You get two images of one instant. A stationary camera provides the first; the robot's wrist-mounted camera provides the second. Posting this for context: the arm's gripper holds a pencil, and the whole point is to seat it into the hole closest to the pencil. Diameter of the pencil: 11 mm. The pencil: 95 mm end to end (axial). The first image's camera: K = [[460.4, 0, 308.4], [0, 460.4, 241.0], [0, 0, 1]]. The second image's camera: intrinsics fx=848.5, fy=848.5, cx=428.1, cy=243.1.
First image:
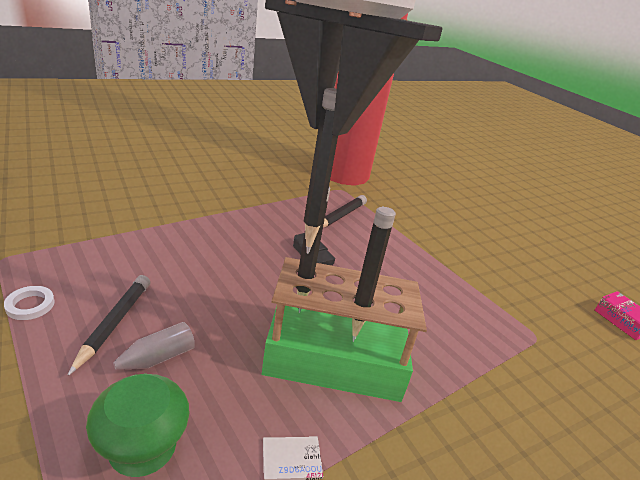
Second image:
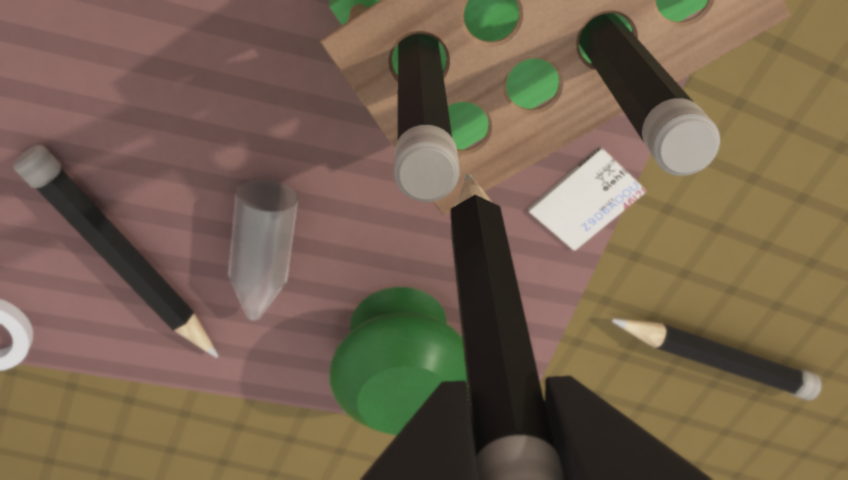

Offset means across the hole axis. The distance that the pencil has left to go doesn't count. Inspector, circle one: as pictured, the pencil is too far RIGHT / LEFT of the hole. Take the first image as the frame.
Left

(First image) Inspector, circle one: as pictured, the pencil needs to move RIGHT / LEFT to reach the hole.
Right

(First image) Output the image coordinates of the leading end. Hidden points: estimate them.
(307, 253)

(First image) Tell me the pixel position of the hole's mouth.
(302, 289)

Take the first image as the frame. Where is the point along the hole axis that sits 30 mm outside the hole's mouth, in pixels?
(309, 247)

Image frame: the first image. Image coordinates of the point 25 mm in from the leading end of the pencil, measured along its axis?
(314, 215)

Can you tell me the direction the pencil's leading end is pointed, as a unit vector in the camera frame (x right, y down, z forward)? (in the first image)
[-0.15, 0.87, 0.47]

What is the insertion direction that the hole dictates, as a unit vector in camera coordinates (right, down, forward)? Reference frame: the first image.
[-0.15, 0.87, 0.47]

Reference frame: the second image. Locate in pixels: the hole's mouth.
(462, 127)

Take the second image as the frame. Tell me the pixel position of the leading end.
(468, 175)

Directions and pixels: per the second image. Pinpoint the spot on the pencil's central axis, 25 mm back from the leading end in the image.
(477, 231)

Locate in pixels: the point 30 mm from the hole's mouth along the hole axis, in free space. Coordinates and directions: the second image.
(472, 180)

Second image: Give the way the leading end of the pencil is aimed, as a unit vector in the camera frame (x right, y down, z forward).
[-0.03, -0.49, 0.87]

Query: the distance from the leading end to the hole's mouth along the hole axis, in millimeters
26.2

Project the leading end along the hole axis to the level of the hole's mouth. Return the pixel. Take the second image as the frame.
(460, 130)

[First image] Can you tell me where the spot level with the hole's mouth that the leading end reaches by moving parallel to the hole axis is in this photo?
(301, 289)
